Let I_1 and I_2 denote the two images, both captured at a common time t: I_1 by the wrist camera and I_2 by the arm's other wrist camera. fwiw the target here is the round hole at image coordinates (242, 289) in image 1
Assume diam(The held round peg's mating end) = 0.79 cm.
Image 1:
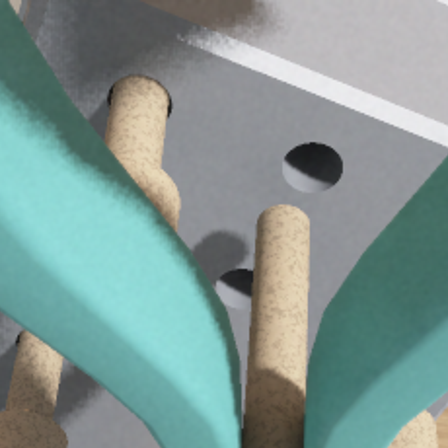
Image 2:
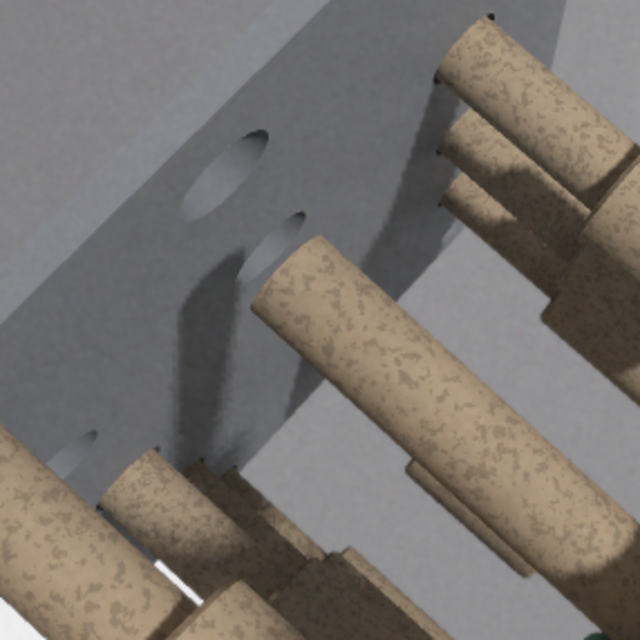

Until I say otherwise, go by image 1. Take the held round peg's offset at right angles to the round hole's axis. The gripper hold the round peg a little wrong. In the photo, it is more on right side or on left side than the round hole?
Right side
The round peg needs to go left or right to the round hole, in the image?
Left
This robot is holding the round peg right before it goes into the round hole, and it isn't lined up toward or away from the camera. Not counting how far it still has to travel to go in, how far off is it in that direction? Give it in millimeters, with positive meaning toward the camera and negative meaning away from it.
+20.0 mm
